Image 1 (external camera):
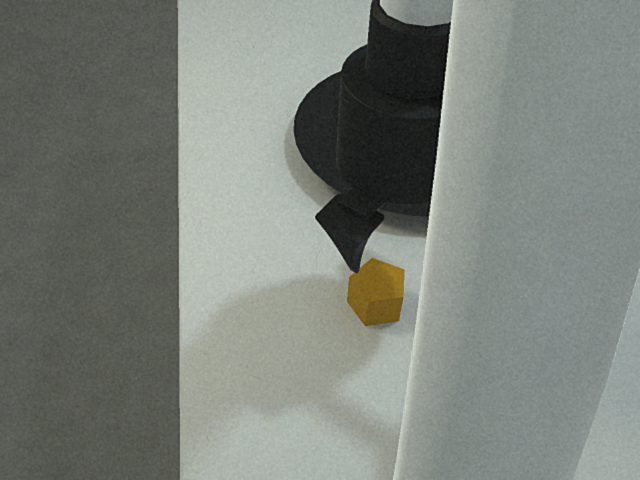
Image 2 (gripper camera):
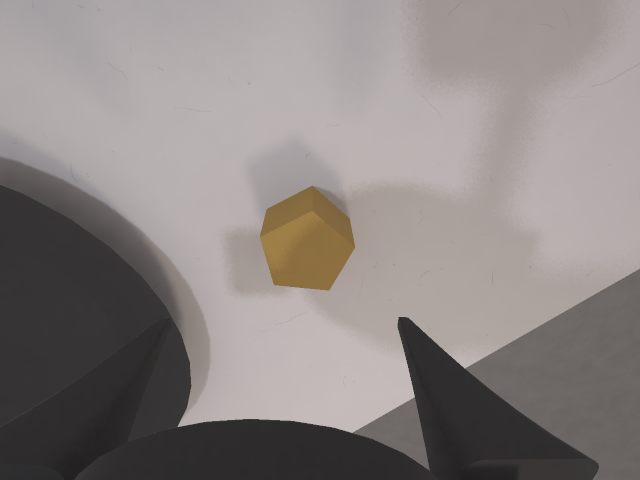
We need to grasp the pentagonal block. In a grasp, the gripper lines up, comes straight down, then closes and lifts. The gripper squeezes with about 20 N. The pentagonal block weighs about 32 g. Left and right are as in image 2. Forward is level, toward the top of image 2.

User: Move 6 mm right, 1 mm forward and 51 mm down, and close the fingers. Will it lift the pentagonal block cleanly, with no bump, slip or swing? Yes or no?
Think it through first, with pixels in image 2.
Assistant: Open fingertips: [218, 246] and [390, 246]
Their height above the table: 21 mm
Way in: clear.
The fingers overlap it by 9 mm from their tips.
Width at the pads: 39 mm
Once gripped, the pads press on it about 20° from head-on.
Weight: about 32 g
Center of mass: [306, 239], 0 mm horizontally from the middle of where it's gripped
The pads can hold that.
Answer: Yes

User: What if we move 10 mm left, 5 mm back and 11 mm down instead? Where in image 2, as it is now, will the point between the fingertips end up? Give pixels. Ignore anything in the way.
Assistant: [261, 312]

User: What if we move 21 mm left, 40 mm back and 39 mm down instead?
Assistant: [250, 331]
